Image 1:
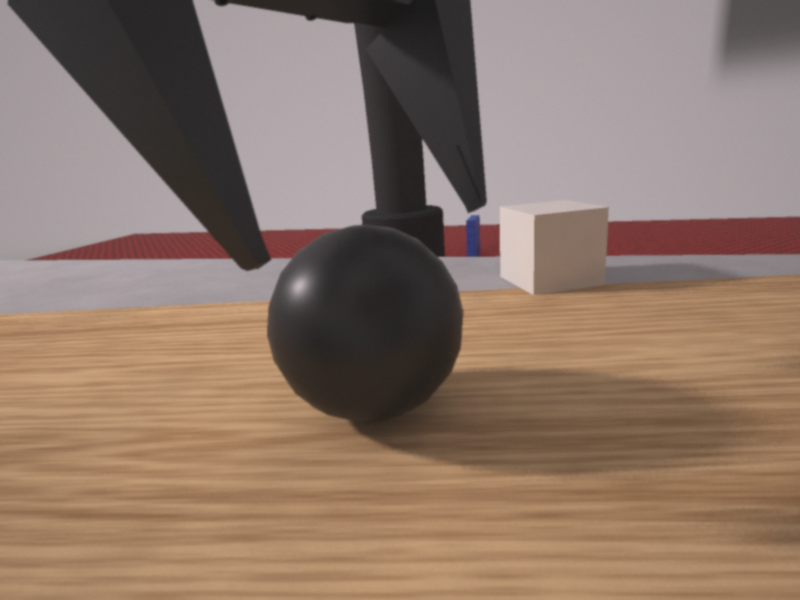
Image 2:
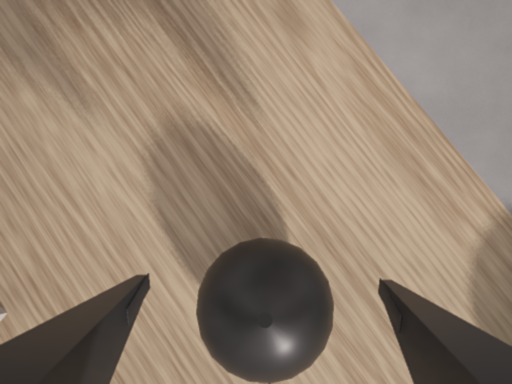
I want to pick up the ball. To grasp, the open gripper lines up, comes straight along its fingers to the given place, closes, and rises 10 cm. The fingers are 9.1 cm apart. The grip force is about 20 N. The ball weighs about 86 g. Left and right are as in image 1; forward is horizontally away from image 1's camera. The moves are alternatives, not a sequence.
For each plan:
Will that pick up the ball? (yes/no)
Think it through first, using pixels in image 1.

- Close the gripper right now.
Open fingertips: (265, 264) and (474, 210)
Their height above the table: 6.4 cm
Way in: clear.
The fingers overlap it by 0.1 cm from their tips.
They meet a corner or a slope.
That's too steep for friction to hold.
Answer: no

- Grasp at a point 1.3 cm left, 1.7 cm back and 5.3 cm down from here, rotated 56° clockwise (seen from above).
Open fingertips: (219, 417) and (514, 417)
Their height above the table: 1.1 cm
Way in: clear.
The fingers overlap it by 6.1 cm from their tips.
Width at the pads: 6.2 cm
Once gripped, the pads press on it about 10° from head-on.
Weight: about 86 g
Center of mass: (366, 322)
The pads can hold that.
Answer: yes

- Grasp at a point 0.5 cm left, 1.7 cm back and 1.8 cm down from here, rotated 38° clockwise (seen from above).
Open fingertips: (208, 326) and (528, 285)
Their height above the table: 4.6 cm
Way in: clear.
The fingers overlap it by 1.7 cm from their tips.
They meet a corner or a slope.
That's too steep for friction to hold.
Answer: no

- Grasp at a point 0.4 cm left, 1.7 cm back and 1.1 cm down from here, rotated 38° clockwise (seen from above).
Open fingertips: (206, 302) and (532, 263)
Their height above the table: 5.3 cm
Way in: clear.
The fingers overlap it by 0.7 cm from their tips.
They meet a corner or a slope.
That's too steep for friction to hold.
Answer: no

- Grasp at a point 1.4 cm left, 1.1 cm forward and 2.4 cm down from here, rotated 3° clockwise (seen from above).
Open fingertips: (235, 343) and (442, 269)
Their height above the table: 4.0 cm
Way in: clear.
The fingers overlap it by 2.4 cm from their tips.
Width at the pads: 6.2 cm
Once gripped, the pads press on it about 10° from head-on.
Weight: about 86 g
Center of mass: (366, 322)
The pads can hold that.
Answer: yes

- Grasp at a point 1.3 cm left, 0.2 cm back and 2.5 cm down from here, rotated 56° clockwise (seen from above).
Open fingertips: (219, 318) and (504, 311)
Their height above the table: 3.9 cm
Way in: clear.
The fingers overlap it by 3.0 cm from their tips.
Width at the pads: 6.1 cm
Once gripped, the pads press on it about 20° from head-on.
Weight: about 86 g
Center of mass: (366, 322)
The pads can hold that.
Answer: yes

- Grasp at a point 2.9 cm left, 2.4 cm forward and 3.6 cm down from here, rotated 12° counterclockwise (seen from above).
Open fingertips: (230, 373) and (385, 288)
Their height above the table: 2.8 cm
Way in: clear.
The fingers overlap it by 2.0 cm from their tips.
They only catch its edge, so the first finger pushes it aside.
Answer: no

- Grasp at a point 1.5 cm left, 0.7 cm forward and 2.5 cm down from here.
Open fingertips: (229, 354) and (435, 274)
Their height above the table: 3.9 cm
Way in: clear.
The fingers overlap it by 2.6 cm from their tips.
Width at the pads: 6.2 cm
Once gripped, the pads press on it about 10° from head-on.
Weight: about 86 g
Center of mass: (366, 322)
The pads can hold that.
Answer: yes
